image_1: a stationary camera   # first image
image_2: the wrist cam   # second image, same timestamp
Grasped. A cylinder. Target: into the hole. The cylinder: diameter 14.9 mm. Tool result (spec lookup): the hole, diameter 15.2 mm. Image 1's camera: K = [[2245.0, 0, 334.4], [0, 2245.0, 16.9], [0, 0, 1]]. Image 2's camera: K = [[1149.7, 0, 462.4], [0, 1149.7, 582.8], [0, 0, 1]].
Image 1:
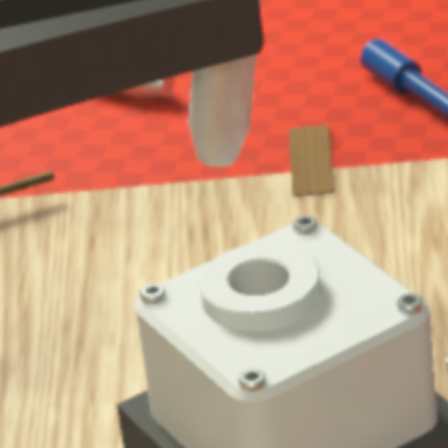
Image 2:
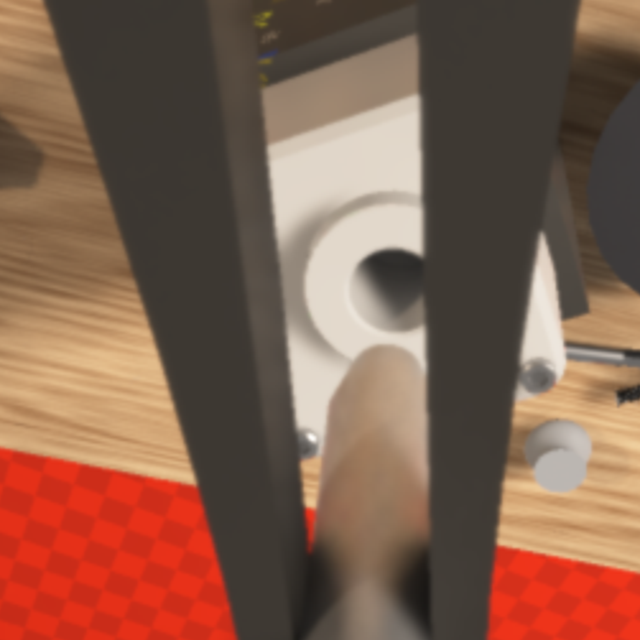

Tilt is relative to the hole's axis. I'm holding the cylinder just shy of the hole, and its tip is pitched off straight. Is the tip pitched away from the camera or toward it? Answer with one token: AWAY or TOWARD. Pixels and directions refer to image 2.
TOWARD
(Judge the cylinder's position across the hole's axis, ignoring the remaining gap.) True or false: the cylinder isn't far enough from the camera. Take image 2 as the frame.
True
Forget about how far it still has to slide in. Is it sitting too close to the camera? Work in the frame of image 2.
Yes
